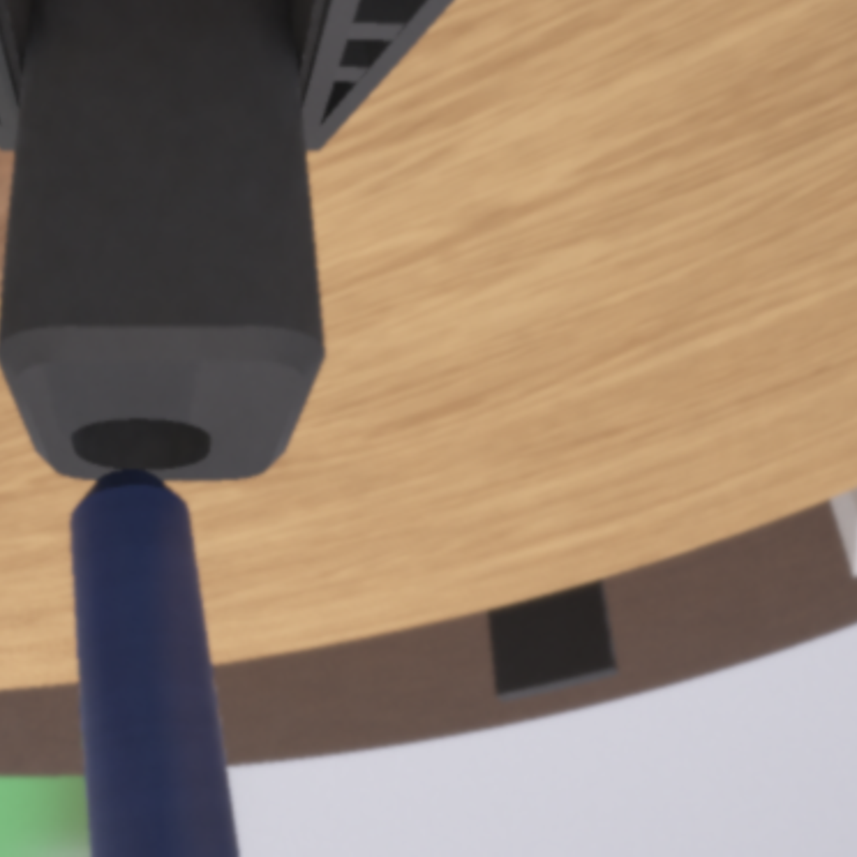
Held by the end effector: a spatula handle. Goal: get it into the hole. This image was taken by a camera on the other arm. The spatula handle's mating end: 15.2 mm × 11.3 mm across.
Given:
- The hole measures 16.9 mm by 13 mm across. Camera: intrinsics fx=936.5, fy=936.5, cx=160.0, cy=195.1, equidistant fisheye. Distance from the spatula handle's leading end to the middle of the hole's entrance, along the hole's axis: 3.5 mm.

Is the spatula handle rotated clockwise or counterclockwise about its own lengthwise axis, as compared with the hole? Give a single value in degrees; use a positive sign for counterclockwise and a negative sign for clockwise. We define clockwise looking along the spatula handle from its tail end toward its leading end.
0
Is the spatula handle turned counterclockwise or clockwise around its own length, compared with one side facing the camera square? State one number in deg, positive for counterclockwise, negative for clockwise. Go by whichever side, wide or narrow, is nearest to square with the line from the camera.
0
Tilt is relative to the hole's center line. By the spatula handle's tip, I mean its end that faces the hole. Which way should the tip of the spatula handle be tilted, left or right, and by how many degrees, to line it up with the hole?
Right, 5 degrees
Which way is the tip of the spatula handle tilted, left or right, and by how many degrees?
Left, 5 degrees
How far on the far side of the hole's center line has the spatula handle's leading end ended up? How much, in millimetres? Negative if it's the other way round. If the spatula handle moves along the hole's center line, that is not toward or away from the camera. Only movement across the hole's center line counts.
+5.1
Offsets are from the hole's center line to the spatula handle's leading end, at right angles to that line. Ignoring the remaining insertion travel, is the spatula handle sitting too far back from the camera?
Yes.
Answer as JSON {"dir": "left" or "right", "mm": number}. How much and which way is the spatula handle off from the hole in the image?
{"dir": "left", "mm": 1.3}
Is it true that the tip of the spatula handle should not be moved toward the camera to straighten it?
No
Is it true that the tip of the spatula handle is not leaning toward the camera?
Yes
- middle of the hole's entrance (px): (141, 446)
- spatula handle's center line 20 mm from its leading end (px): (146, 682)
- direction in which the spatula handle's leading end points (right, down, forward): [-0.10, -0.61, 0.78]
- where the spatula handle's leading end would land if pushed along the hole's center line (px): (127, 461)
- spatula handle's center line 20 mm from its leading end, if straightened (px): (125, 698)
